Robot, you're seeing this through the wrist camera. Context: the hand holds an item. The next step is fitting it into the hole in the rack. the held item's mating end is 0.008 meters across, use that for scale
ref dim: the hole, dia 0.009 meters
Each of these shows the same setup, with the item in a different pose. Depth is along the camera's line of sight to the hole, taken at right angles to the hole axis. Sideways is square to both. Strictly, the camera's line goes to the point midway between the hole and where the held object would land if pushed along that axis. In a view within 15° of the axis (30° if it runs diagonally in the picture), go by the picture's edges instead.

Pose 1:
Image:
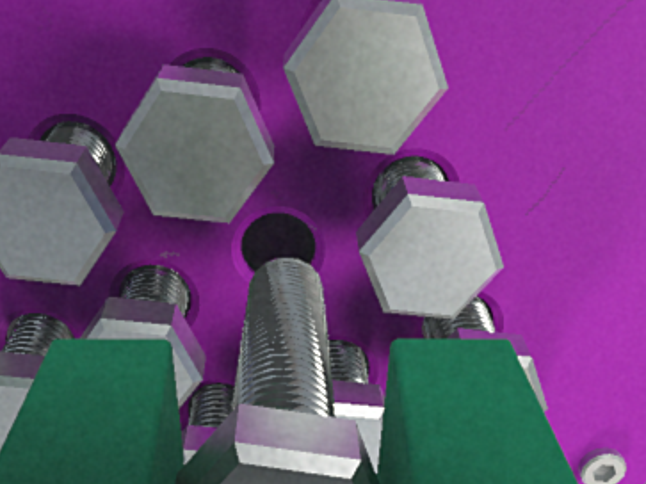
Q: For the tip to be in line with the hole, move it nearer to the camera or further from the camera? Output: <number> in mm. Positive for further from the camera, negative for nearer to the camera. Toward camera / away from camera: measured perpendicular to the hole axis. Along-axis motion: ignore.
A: 1
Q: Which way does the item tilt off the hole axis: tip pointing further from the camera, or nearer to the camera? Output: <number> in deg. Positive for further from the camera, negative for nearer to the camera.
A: 7
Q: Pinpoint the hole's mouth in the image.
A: (278, 251)

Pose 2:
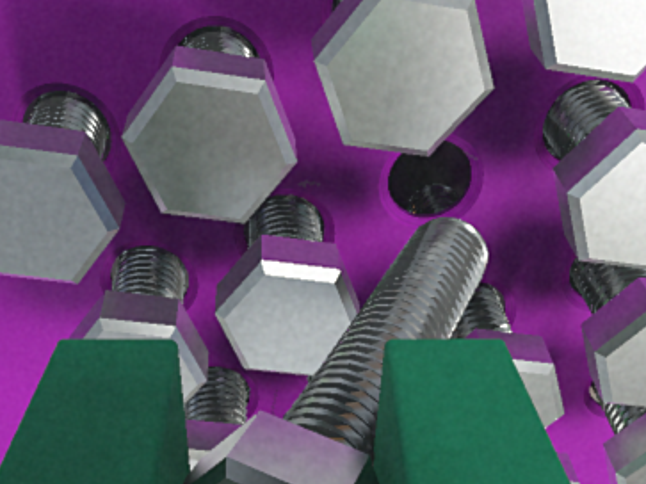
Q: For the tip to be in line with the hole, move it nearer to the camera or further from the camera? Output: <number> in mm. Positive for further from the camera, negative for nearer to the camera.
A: -2
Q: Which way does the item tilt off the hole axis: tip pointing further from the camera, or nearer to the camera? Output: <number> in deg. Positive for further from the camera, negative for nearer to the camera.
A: 14
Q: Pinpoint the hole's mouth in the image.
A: (430, 183)

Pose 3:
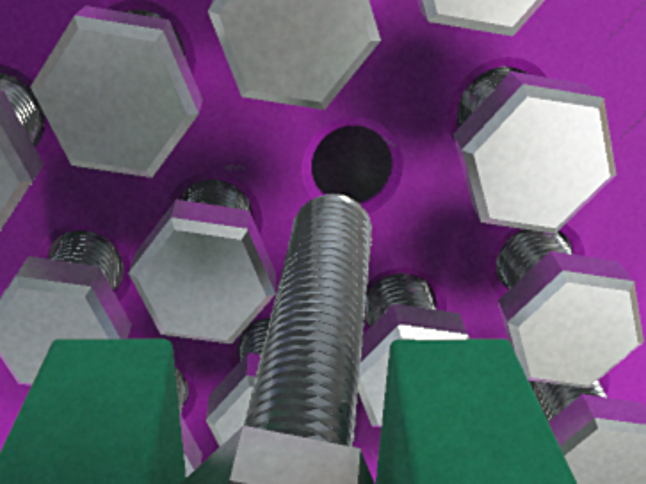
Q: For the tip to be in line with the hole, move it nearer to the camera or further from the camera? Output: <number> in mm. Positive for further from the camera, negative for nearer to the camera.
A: -2
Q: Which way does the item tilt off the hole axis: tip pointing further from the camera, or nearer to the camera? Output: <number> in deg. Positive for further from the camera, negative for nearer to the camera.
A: -4
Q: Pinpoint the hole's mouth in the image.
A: (352, 168)

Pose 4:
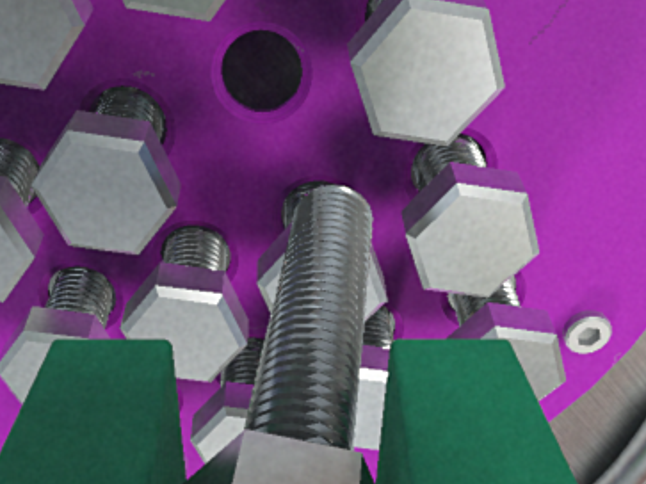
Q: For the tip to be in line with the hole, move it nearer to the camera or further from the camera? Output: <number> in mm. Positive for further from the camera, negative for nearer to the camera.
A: -8
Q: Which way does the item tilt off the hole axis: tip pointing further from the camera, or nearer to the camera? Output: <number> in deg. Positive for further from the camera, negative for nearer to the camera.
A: 0
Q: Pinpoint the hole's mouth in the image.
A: (261, 75)

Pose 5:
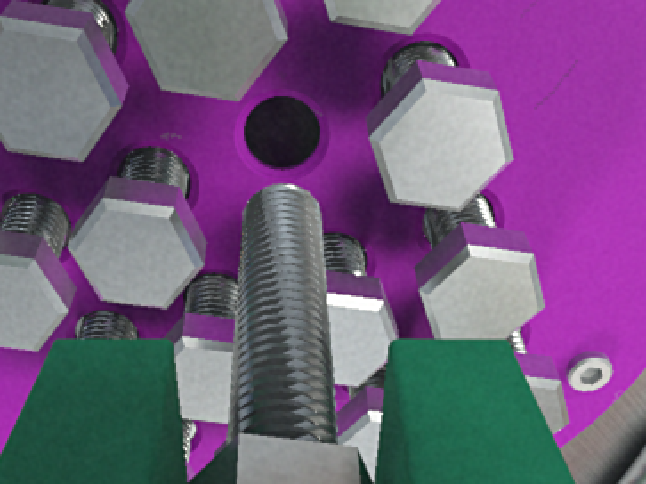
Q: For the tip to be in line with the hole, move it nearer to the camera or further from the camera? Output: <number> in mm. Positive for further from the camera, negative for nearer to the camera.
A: 0
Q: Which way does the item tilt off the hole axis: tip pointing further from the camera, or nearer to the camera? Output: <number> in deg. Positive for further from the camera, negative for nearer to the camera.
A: 0
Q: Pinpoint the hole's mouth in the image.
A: (281, 137)

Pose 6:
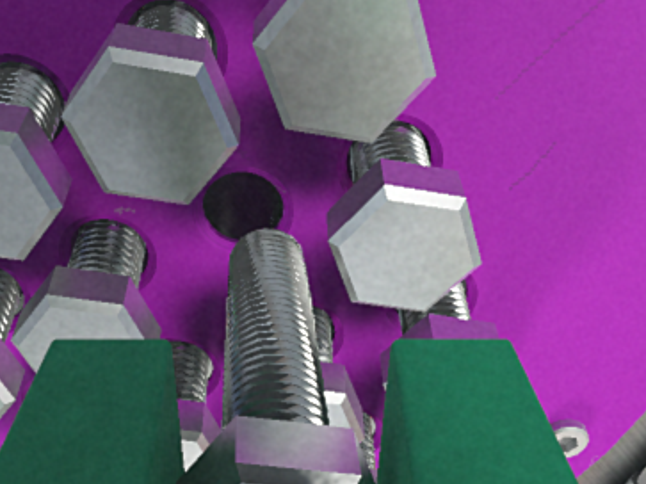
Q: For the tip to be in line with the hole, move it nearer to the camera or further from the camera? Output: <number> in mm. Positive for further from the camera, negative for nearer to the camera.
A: -1
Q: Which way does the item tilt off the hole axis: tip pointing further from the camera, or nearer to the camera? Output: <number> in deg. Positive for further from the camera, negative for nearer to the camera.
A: 11
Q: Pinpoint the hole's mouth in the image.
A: (242, 212)

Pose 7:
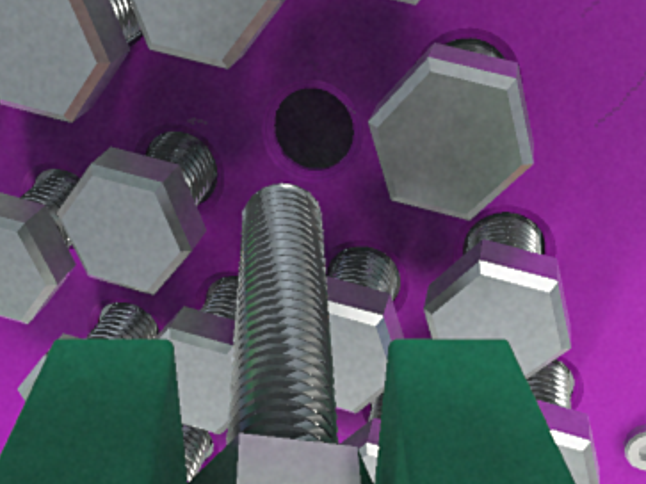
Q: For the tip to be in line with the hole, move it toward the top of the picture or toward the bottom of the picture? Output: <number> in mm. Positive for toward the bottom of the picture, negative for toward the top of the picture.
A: -4
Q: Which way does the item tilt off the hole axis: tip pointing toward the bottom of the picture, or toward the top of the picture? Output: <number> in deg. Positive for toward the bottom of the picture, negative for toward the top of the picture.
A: -5
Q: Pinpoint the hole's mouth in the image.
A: (311, 133)

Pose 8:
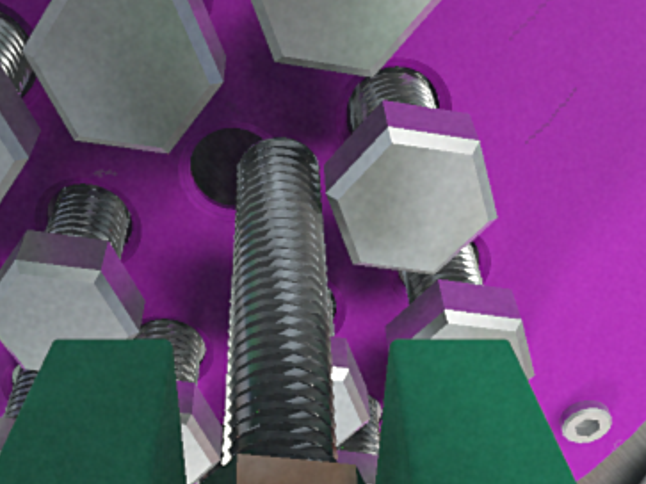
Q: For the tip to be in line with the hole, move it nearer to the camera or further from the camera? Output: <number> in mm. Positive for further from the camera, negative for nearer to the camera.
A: 3
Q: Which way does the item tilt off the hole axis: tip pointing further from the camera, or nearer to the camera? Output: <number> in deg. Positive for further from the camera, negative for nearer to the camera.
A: -6
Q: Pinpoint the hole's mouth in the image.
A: (233, 174)
